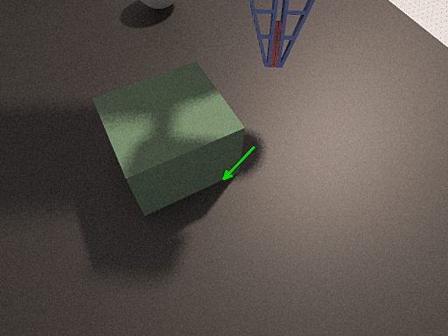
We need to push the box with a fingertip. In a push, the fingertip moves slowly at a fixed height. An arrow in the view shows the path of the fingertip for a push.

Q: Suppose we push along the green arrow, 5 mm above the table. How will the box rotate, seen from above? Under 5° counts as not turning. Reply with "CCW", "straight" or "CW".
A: CW
